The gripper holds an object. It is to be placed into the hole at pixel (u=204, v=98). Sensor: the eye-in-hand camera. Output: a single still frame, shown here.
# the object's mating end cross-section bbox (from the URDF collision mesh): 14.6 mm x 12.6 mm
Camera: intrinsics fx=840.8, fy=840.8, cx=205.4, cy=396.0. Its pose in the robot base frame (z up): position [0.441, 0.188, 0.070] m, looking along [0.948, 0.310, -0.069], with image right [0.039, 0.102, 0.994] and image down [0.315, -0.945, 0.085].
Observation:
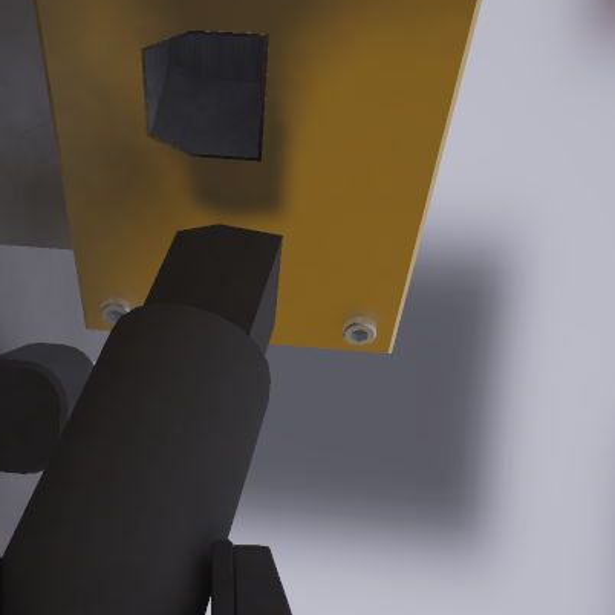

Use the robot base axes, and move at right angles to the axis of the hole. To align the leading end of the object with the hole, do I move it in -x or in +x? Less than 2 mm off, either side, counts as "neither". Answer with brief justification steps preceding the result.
Move right ≈ -6.1 mm, along [0.12, -0.04, 0.99]
Move away from the camera ≈ -16.7 mm, along [0.93, -0.35, -0.12]
x: -6.1 × 0.12 + -16.7 × 0.93 = -16.3 mm
Final answer: -x

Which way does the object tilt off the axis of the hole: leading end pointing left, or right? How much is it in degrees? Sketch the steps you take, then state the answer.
Leading end at [228, 271]
30 mm back along its center line: [152, 469]
If it were straight, that would be at [200, 476]
The difference has a component of 48.4 px left
At about 10.01 px/mm, that's 48.4 / 10.01 = 4.8 mm
Its back end leans asin(4.8 / 30) = 9° that way, so its leading end points right
Final answer: Right, 9°

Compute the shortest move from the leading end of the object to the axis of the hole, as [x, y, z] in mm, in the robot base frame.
[-16.3, 6.1, -4.0]

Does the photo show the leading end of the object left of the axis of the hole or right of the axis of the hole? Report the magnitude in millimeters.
Right, 6.1 mm

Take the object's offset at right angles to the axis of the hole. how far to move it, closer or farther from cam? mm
closer, 16.7 mm

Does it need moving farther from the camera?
No.

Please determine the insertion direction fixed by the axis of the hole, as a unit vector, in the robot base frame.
[0.35, 0.94, 0.00]

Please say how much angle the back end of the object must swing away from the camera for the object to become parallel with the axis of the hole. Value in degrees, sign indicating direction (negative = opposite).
-1
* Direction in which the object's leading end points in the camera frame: [0.27, -0.75, 0.60]
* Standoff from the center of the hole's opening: 9.4 mm
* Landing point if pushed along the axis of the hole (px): [235, 221]
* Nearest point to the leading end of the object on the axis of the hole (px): [194, 147]
